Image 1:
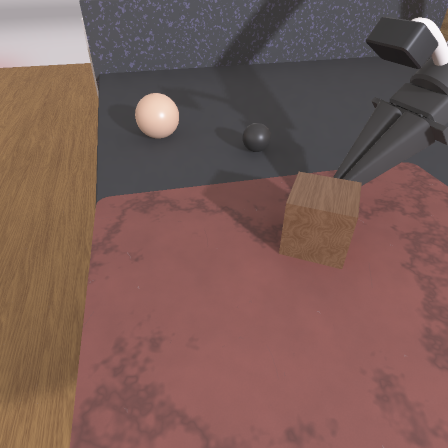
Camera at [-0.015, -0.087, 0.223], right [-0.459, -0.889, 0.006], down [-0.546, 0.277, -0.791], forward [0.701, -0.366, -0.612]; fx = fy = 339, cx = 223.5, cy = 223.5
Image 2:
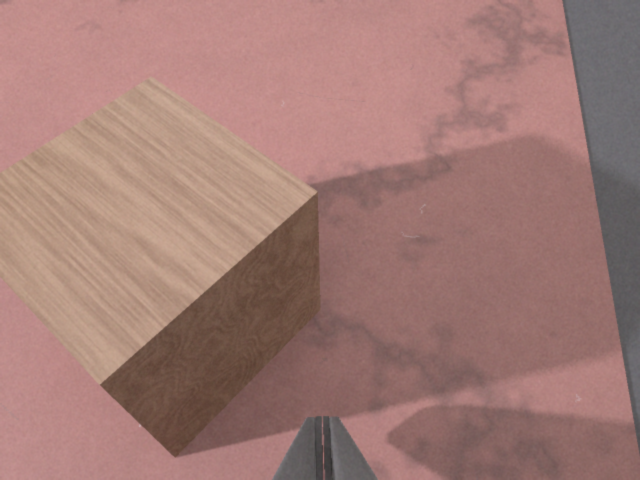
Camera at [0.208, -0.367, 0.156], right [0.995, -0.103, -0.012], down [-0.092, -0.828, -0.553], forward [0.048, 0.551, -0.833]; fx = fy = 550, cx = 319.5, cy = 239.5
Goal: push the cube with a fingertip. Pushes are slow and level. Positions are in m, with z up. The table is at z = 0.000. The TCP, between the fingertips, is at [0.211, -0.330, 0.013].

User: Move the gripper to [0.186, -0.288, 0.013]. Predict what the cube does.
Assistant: It slides, and turns counterclockwise by about 15° (seen from above).

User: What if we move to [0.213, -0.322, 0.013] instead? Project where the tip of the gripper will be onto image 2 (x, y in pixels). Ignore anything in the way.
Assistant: [326, 396]

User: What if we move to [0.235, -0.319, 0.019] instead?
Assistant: [409, 369]
